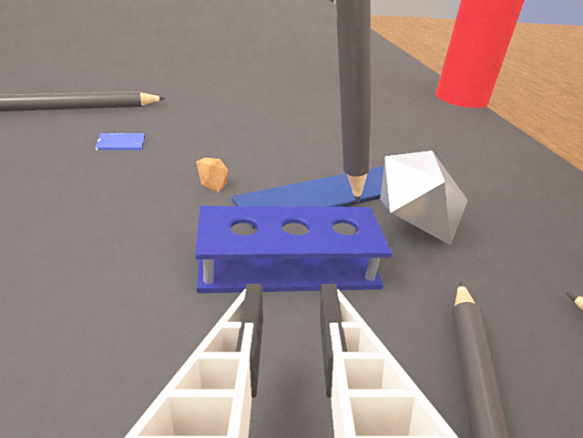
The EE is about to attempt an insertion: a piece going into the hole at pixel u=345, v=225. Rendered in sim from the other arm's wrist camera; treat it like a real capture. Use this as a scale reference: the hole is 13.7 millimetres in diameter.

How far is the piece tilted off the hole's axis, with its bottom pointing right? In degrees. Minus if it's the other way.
10

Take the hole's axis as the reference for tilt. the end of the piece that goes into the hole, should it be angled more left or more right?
left

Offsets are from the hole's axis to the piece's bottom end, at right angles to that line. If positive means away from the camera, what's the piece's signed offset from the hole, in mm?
+9.0 mm

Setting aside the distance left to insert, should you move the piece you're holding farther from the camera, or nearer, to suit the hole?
Nearer

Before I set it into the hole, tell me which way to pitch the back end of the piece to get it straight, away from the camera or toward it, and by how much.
Away from the camera by 8°

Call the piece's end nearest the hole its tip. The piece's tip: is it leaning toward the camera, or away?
away
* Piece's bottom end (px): [357, 202]
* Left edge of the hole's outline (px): [332, 223]
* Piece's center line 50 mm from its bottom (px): [355, 114]
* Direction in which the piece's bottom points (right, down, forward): [0.11, 0.75, 0.65]
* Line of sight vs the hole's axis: 55 degrees
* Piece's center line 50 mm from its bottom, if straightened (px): [376, 108]
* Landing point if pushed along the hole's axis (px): [354, 217]
